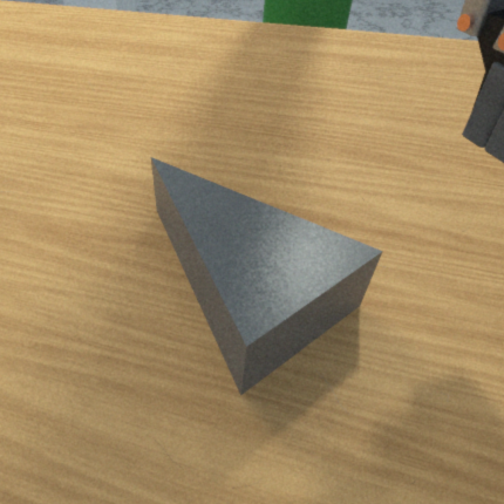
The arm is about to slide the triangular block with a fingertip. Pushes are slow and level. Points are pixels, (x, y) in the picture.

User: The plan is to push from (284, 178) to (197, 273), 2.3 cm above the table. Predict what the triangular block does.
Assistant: It slides, and turns counterclockwise by about 55° (seen from above).
